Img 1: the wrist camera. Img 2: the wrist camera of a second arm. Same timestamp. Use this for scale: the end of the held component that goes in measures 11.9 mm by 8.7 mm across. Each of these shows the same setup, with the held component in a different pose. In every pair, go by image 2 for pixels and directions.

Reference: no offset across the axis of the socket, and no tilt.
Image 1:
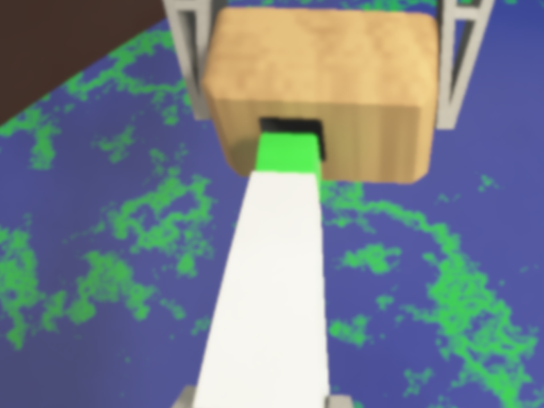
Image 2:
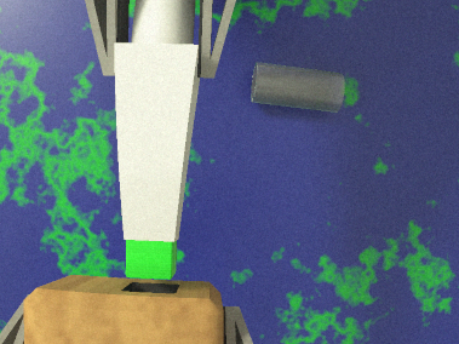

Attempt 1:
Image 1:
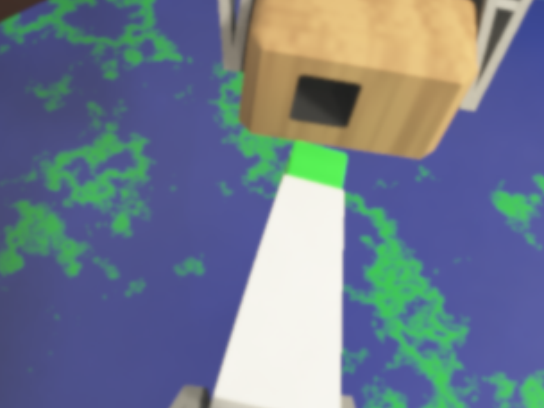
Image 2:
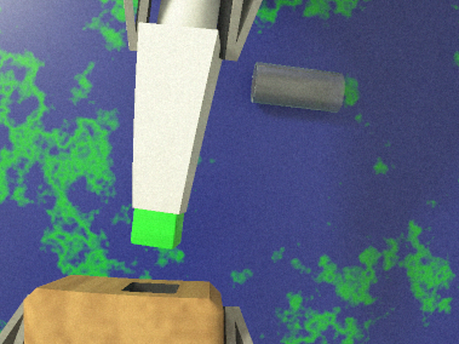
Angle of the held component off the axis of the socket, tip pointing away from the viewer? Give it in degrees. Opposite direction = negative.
4.1
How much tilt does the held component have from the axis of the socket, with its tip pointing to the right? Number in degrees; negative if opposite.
-5.2
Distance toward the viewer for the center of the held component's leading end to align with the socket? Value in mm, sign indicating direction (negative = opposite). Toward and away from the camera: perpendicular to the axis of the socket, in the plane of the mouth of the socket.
6
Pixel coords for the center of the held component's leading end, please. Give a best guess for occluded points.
(156, 243)
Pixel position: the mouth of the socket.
(152, 287)
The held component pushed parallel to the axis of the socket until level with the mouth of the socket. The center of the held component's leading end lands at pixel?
(156, 283)

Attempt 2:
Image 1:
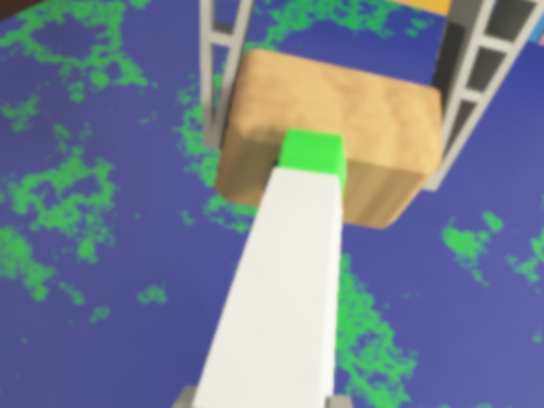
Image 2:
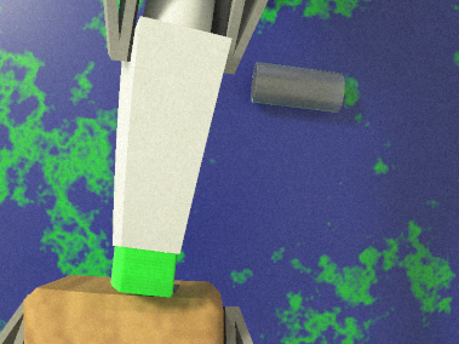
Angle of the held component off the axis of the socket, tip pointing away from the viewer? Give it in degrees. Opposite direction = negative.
-3.9
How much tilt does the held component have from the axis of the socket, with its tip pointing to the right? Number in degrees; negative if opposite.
-5.3
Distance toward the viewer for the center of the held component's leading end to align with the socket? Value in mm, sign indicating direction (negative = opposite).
-14
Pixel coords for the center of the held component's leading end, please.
(139, 291)
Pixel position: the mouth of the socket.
(152, 287)
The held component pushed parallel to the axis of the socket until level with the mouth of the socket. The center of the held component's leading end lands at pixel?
(139, 299)

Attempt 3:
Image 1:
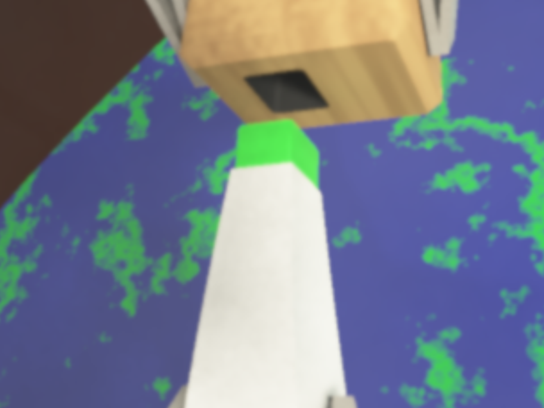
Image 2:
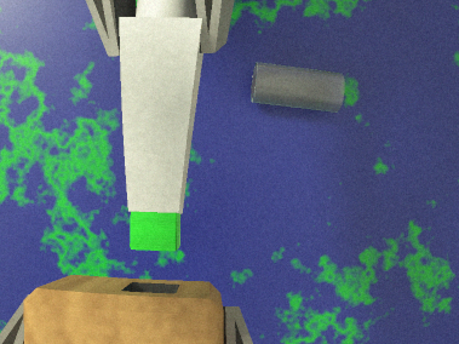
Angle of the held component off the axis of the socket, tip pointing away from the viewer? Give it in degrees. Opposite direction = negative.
0.0
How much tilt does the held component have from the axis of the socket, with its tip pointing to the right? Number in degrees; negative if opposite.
0.3
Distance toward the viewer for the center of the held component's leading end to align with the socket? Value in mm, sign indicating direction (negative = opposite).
0
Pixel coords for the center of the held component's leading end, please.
(156, 248)
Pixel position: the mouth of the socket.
(152, 287)
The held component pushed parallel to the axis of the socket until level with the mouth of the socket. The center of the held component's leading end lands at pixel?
(155, 287)

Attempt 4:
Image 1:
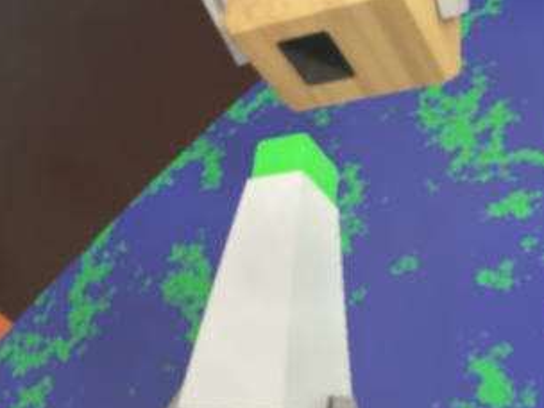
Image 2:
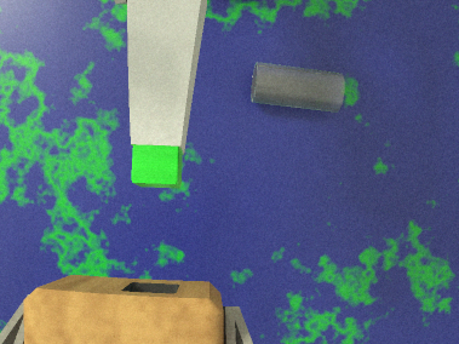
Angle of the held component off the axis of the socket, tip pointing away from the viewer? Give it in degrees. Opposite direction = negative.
0.0
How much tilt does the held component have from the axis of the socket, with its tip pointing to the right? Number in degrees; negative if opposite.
-0.2
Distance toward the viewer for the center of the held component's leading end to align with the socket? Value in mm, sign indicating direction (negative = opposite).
0
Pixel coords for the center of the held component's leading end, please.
(157, 185)
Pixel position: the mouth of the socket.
(152, 287)
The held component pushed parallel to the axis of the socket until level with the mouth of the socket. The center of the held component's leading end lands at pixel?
(155, 288)

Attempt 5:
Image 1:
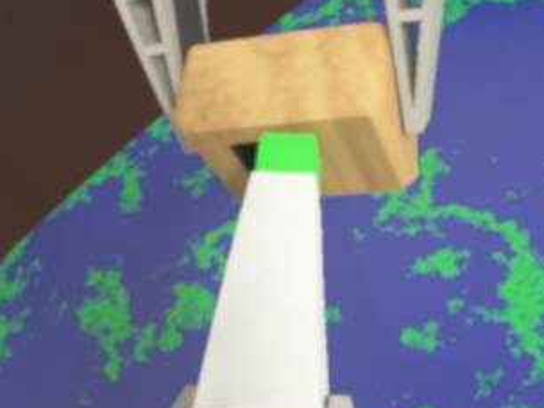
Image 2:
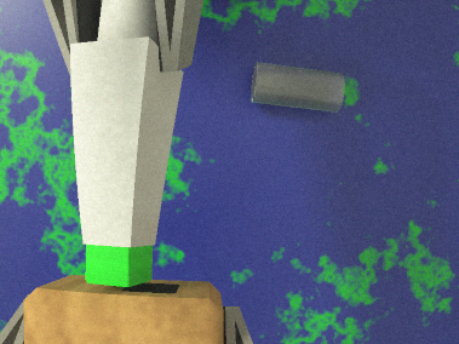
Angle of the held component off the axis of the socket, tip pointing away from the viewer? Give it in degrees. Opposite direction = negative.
0.0
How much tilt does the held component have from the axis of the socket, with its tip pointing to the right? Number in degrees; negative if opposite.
0.1
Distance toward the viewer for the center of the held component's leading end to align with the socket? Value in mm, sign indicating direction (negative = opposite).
-4
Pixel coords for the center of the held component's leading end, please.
(120, 281)
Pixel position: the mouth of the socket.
(152, 287)
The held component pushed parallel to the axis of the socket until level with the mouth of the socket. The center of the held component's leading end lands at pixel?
(120, 289)
